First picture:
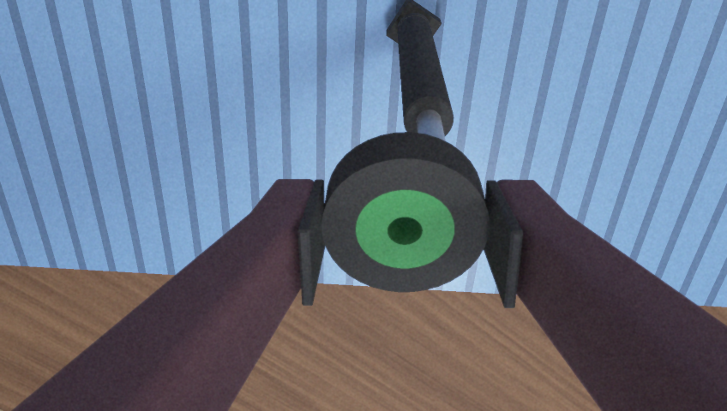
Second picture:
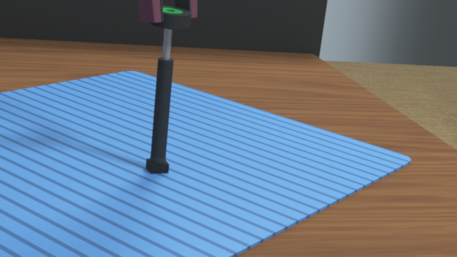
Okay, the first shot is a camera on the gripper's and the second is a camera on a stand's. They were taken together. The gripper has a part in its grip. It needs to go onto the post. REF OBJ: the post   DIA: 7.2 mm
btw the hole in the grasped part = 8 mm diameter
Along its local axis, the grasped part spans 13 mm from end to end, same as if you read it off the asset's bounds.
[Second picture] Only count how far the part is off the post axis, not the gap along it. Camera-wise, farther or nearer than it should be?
Nearer
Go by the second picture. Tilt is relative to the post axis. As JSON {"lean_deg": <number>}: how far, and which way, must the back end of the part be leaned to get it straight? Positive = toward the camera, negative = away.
{"lean_deg": -2}
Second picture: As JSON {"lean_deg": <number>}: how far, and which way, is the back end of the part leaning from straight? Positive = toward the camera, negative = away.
{"lean_deg": 2}
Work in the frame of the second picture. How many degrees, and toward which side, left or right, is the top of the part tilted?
2 degrees, right
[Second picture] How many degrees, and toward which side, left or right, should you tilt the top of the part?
2 degrees, left
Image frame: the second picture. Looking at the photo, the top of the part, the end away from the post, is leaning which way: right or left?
right
